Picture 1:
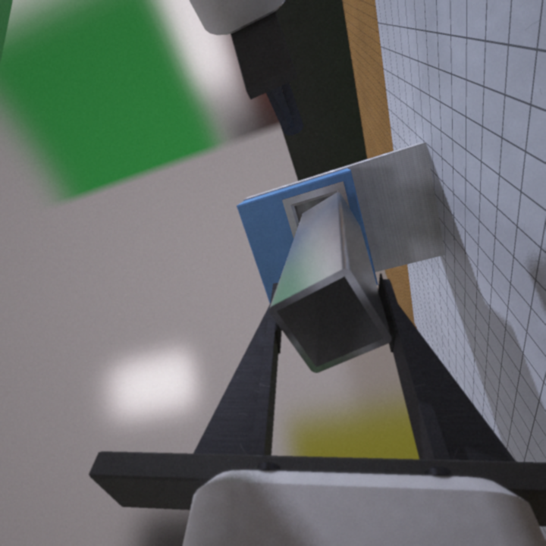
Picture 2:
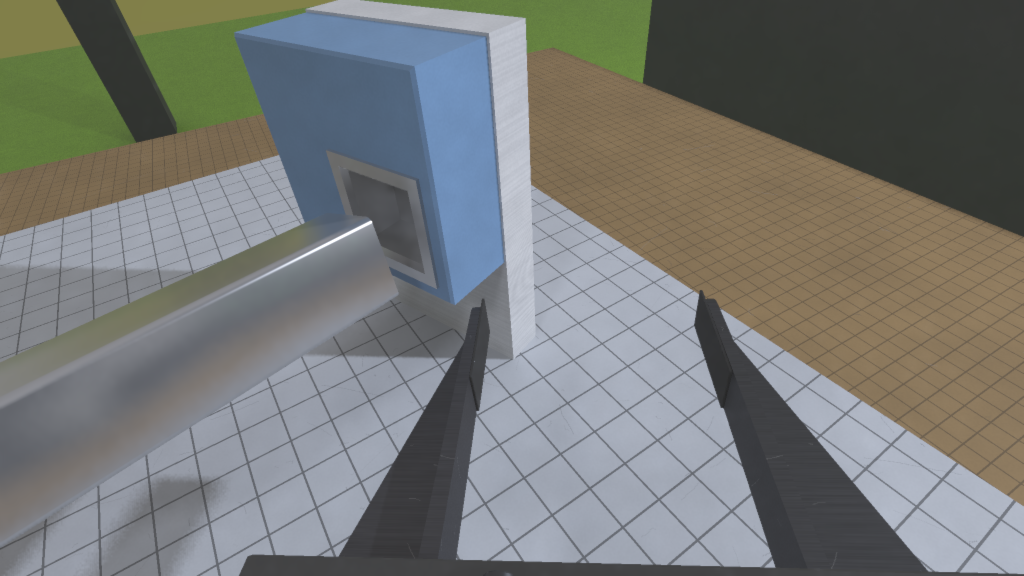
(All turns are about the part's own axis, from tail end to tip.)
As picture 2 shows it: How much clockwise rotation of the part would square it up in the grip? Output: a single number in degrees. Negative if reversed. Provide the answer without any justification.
29
